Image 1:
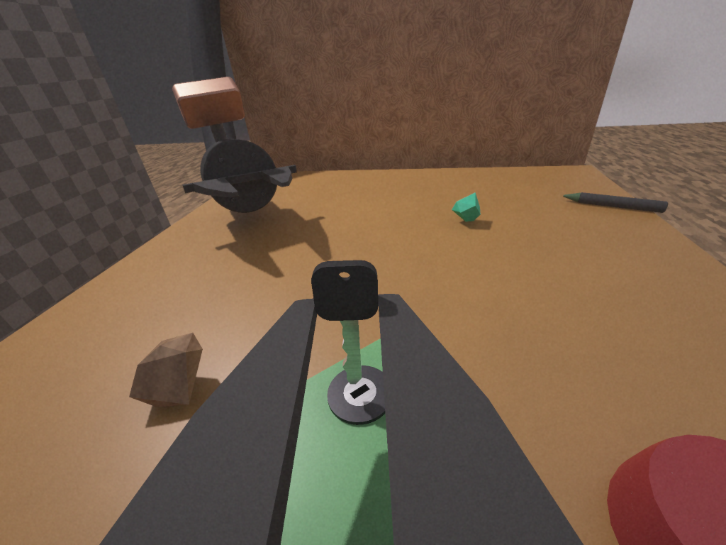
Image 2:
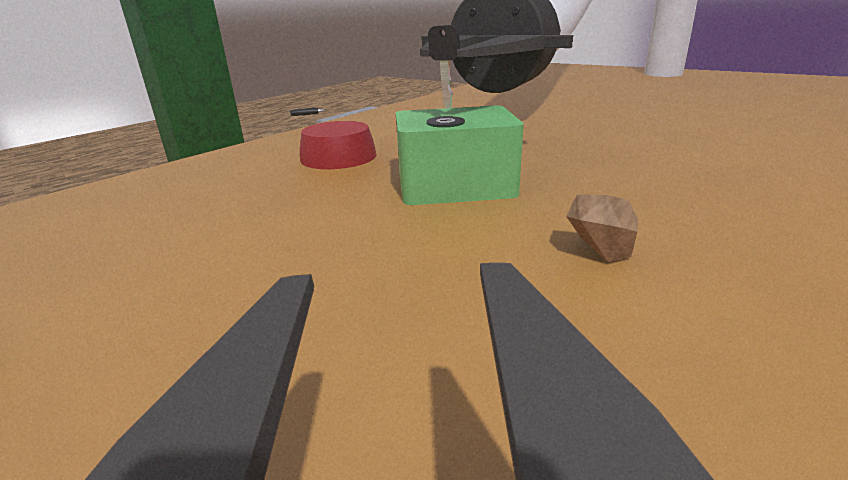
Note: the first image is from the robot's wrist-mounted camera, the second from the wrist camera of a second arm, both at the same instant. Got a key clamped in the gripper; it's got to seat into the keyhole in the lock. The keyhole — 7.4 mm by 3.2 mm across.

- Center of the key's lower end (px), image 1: (353, 381)
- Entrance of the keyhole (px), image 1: (359, 391)
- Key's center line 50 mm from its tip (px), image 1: (343, 264)
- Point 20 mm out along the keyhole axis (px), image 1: (355, 356)
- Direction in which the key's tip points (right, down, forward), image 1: [0.03, 0.86, 0.51]
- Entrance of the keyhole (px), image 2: (445, 120)
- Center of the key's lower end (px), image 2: (448, 108)
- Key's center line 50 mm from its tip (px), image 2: (442, 25)
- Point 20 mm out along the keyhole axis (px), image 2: (445, 89)
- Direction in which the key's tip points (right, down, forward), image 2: [0.10, 0.87, 0.49]
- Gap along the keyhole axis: 8 mm
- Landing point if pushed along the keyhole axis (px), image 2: (449, 120)
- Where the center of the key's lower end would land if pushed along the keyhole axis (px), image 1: (354, 394)
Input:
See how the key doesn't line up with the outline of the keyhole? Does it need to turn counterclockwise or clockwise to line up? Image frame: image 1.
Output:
counterclockwise
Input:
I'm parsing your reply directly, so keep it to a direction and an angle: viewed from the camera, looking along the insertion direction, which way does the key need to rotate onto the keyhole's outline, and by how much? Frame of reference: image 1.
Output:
counterclockwise 33.8°
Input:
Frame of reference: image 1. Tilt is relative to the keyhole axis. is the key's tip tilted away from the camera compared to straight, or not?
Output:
no
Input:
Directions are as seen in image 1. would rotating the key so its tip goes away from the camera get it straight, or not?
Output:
yes
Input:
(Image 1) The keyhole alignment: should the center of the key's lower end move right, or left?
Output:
Right
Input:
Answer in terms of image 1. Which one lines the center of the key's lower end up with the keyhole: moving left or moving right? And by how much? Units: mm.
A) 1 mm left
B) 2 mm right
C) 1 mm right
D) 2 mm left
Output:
B
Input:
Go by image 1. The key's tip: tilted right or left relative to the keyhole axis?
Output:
Left
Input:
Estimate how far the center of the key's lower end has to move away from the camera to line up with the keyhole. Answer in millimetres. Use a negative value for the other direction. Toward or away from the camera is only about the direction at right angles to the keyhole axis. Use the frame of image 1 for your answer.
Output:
1
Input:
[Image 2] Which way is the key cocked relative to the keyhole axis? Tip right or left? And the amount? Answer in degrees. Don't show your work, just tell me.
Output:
Right, 3.5°
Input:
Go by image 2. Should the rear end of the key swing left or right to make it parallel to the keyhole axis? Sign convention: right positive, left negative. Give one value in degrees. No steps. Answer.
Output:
3.5
